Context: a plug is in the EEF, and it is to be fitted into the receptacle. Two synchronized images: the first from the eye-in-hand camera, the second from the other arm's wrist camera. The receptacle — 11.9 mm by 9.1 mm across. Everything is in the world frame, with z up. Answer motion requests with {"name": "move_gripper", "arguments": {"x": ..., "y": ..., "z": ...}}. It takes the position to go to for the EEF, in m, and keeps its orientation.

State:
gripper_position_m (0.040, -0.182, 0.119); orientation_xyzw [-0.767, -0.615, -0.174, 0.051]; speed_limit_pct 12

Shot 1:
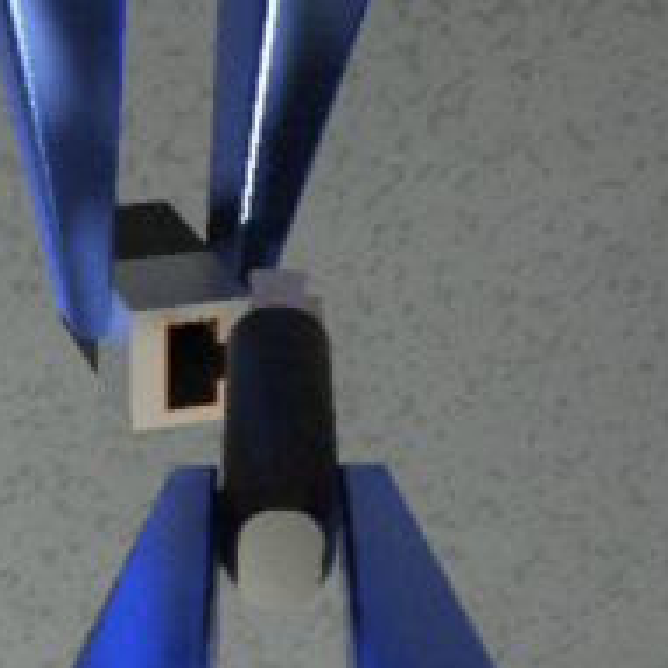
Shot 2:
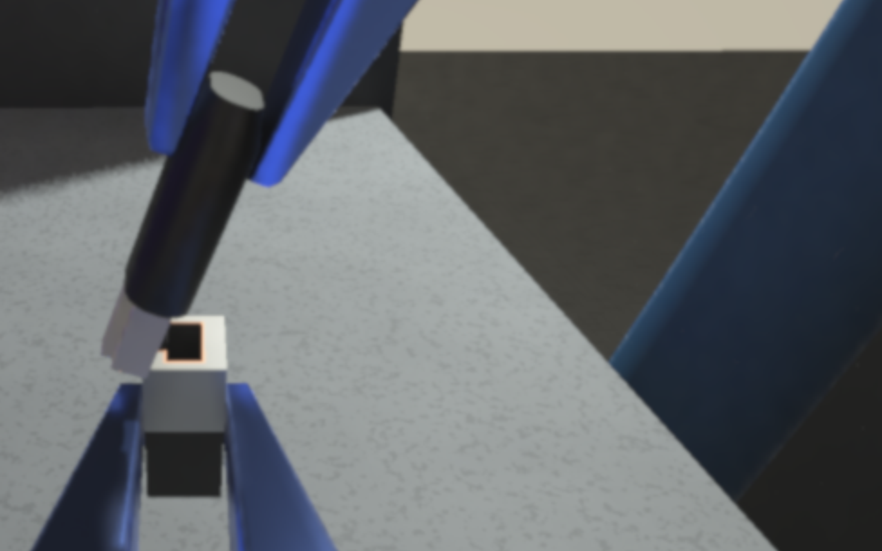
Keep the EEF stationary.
{"name": "move_gripper", "arguments": {"x": 0.040, "y": -0.182, "z": 0.119}}
